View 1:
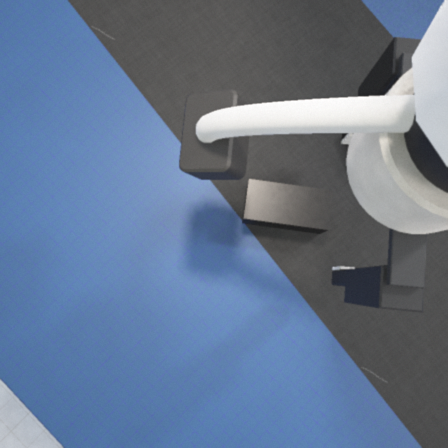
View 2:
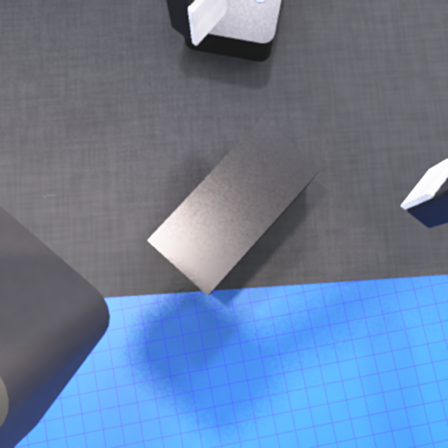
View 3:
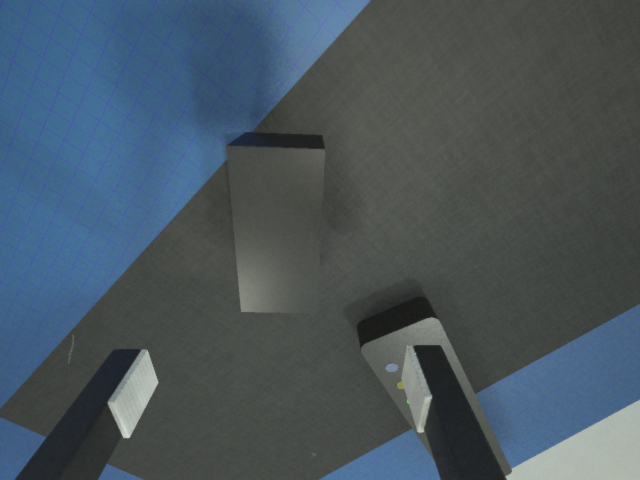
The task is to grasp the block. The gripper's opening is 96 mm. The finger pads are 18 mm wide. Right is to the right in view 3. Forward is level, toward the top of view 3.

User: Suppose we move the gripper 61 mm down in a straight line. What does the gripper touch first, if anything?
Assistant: The table
